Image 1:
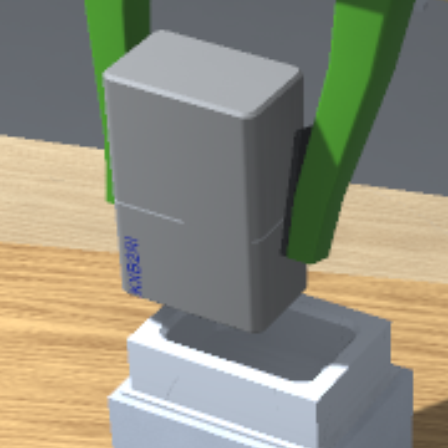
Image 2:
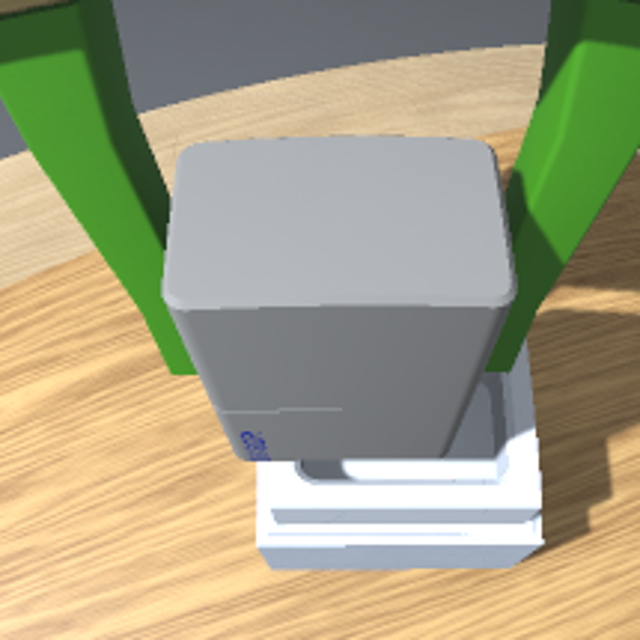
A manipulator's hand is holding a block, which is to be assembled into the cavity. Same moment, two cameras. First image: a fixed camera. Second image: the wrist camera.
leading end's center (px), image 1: (215, 289)
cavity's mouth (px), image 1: (260, 330)
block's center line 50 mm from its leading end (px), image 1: (205, 120)
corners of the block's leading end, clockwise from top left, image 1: (122, 292), (173, 245), (307, 286), (258, 335)
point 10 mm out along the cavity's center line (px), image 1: (258, 298)
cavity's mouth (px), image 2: (404, 413)
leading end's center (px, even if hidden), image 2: (341, 397)
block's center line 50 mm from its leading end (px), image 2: (339, 265)
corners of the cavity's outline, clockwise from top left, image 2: (300, 353), (501, 354), (511, 478), (299, 478)
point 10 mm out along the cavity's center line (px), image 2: (408, 395)
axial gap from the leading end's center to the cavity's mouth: 8.3 mm
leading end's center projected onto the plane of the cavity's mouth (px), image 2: (341, 411)
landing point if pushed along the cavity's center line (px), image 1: (216, 315)
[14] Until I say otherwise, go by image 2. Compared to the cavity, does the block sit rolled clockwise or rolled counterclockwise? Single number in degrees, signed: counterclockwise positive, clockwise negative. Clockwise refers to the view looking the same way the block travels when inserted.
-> 0
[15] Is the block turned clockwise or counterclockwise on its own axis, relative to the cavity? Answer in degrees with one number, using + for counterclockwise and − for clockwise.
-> 0
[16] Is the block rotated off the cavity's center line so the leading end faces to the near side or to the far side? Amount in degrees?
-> 0°
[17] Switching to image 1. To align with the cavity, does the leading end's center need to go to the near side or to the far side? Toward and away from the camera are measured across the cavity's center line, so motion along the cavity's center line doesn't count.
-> near side
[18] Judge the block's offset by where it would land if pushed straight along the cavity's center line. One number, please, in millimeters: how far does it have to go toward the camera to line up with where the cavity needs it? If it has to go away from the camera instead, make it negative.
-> +7.6 mm
